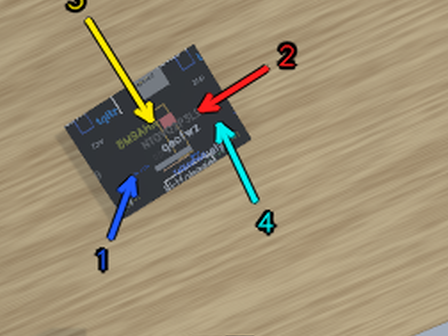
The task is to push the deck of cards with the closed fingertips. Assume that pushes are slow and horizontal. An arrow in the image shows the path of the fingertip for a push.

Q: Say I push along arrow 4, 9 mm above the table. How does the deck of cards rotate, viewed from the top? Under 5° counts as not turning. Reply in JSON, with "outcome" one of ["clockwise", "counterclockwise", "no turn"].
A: {"outcome": "counterclockwise"}
